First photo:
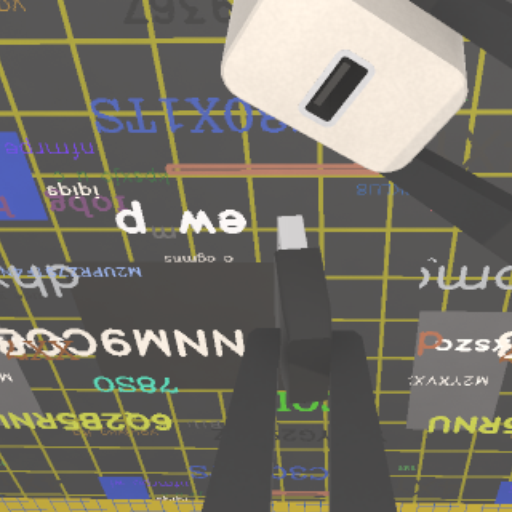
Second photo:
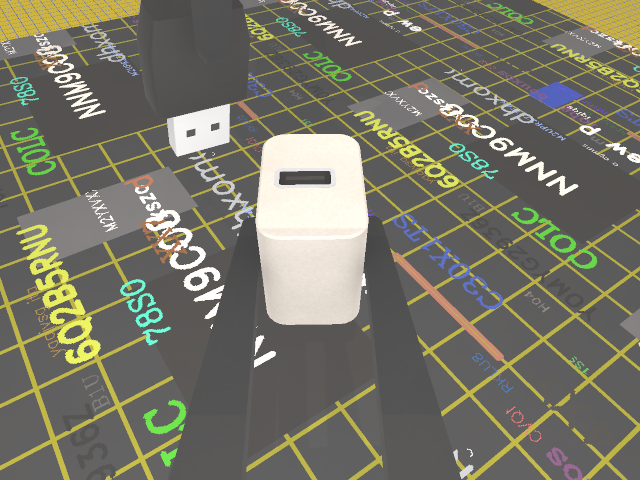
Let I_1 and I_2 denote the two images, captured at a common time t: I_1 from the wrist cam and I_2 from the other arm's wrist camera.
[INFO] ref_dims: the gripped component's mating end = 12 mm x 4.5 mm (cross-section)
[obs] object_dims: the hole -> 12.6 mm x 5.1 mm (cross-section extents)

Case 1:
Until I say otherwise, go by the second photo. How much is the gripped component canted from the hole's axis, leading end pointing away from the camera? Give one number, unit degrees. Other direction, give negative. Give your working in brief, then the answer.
Leading end at (199, 143)
20 mm back along its center line: (196, 63)
If it were straight, that would be at (181, 55)
The difference has a component of 6.7 px toward the camera
At about 2.61 px/mm, that's 6.7 / 2.61 = 2.6 mm
Its tail end leans asin(2.6 / 20) = 7° that way, so its leading end points away from the camera
So: 7
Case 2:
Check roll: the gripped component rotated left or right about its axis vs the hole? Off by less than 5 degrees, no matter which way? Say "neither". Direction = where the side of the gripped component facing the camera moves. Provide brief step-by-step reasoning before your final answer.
Across its leading end, its midline runs from (173, 150) to (225, 136)
Matched to the hole, that would run from (171, 140) to (227, 146)
So it's rolled about 30° right
So: right
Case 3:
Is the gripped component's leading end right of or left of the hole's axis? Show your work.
Leading end at (199, 143), hole at (305, 177)
Gap along the axis ≈ 14.5 mm
Pushed straight in, it lands at (210, 193)
Its miss has a component of 96.0 px left
Scale that way ≈ 4.17 px/mm
Offset = 96.0 / 4.17 = 23.0 mm
So: left
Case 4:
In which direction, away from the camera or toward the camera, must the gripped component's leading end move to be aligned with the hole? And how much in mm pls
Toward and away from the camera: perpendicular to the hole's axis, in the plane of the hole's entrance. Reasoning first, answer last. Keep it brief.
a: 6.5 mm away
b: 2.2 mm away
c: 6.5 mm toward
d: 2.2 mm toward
The second photo: leading end at (199, 143), hole at (305, 177)
The first photo: leading end at (289, 240), hole at (335, 90)
Let g be the gap along the axis, d the offset away from the second photo's camera, and s the offset to the right in the second photo
s ≈ -23.0 mm
In the second photo it looks 7.9 mm out along the axis: 0.76 g + 0.64 d + 0.08 s = 7.9
In the first photo it looks -6.9 mm across the axis (right is positive): -0.92 d + 0.39 s = -6.9
Solving: g = 14.7 mm, d = -2.2 mm
So: b
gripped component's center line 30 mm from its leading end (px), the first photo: (308, 365)
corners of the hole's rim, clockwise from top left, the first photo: (344, 54), (369, 70), (328, 122), (303, 108)
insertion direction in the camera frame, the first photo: [0.05, -0.82, 0.57]
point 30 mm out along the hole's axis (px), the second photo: (302, 63)
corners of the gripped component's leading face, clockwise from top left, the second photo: (169, 143), (221, 129), (229, 143), (177, 157)
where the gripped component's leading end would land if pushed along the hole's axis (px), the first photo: (294, 187)
